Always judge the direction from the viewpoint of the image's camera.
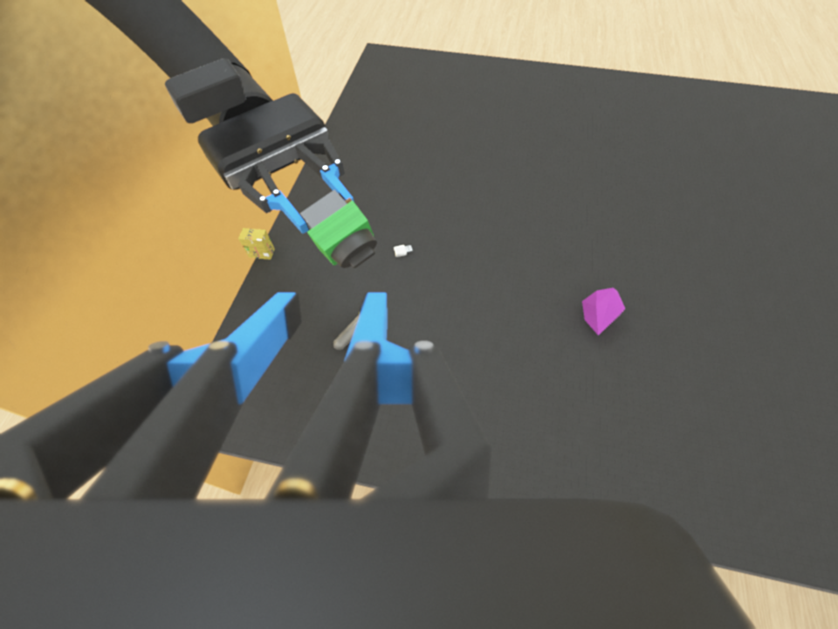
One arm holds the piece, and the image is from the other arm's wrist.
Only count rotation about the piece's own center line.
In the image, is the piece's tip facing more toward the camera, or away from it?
Toward

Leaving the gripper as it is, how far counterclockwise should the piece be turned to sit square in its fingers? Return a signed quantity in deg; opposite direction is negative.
-10
